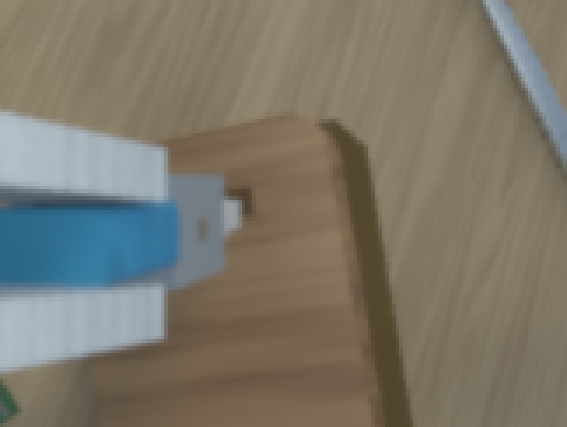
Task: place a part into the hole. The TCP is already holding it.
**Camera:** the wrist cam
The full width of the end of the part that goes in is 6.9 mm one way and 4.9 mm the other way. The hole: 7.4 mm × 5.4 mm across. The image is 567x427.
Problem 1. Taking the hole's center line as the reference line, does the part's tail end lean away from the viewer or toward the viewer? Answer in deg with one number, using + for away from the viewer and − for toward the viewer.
-2

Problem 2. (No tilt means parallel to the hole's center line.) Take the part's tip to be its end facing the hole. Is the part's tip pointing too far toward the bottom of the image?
No

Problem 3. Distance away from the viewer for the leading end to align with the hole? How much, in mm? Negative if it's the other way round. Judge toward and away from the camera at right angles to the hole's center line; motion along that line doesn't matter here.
0.8
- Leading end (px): [222, 213]
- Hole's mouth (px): [234, 203]
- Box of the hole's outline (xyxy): [214, 186, 254, 220]
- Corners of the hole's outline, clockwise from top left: [214, 193], [250, 186], [254, 214], [218, 220]
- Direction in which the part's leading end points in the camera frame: [0.34, -0.07, 0.94]
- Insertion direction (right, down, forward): [0.35, 0.03, 0.94]
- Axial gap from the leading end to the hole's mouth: 8.6 mm
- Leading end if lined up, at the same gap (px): [220, 200]
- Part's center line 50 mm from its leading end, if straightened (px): [101, 192]
